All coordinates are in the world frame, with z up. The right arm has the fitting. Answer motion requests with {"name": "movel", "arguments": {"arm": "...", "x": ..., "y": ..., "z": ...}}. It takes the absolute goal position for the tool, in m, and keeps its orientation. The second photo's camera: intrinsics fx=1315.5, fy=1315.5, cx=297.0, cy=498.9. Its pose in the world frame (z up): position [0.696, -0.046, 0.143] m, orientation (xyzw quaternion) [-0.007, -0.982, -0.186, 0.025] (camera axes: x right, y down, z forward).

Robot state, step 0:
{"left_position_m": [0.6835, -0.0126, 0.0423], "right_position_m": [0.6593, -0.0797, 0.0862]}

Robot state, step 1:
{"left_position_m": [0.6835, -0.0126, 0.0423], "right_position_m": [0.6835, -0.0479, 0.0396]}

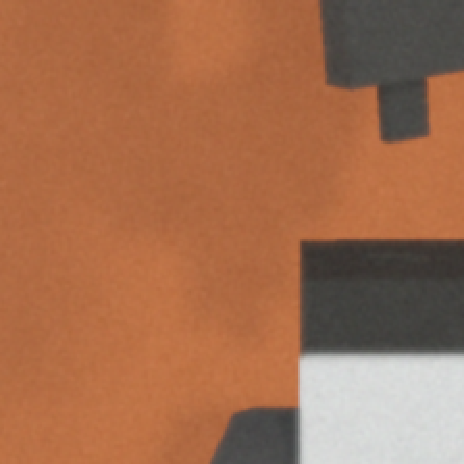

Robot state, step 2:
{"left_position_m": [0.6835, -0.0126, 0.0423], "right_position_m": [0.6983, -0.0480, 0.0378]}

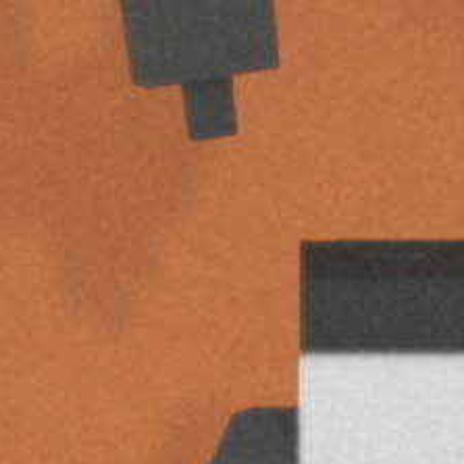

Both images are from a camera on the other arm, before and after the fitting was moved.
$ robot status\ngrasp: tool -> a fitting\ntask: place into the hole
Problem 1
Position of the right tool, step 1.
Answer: [0.6835, -0.0479, 0.0396]
